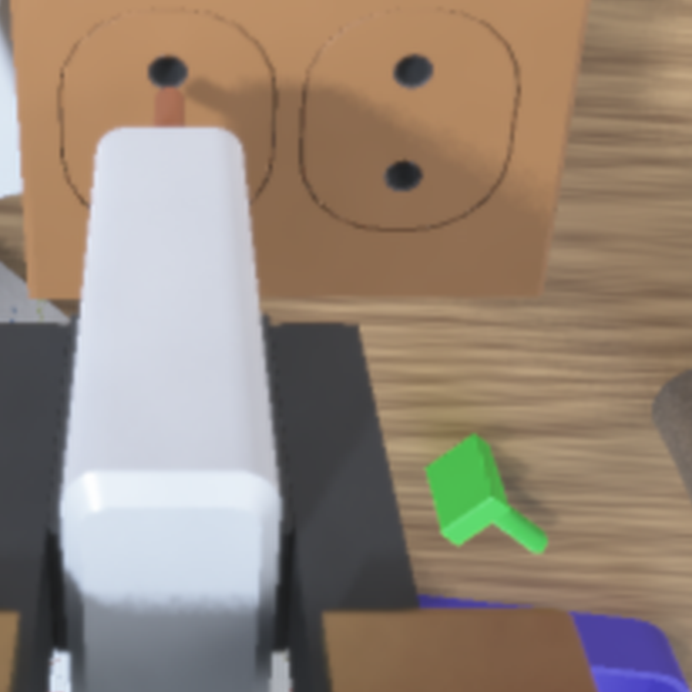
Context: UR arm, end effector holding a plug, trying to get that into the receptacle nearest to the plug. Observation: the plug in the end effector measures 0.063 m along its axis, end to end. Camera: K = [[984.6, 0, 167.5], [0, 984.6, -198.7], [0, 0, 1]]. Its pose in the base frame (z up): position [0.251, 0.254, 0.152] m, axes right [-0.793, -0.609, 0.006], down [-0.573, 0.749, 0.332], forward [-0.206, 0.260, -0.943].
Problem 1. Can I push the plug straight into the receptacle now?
Yes. It's lined up and straight, so slide it straight in.

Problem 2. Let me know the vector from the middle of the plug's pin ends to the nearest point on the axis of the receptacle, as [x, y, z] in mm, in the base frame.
[0.3, -0.1, 0.0]

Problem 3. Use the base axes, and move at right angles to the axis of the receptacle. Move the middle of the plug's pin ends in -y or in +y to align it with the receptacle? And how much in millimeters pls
0 mm

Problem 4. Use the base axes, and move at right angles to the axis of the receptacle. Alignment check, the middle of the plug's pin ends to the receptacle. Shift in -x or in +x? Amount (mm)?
0 mm

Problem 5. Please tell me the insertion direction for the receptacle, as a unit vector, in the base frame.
[0.00, 0.00, -1.00]
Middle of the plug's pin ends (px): (169, 153)
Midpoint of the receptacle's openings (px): (167, 125)
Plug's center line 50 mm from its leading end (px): (170, 493)
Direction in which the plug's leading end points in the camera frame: [0.00, -0.33, 0.94]
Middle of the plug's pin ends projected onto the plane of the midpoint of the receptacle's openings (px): (169, 127)
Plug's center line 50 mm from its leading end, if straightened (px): (173, 493)
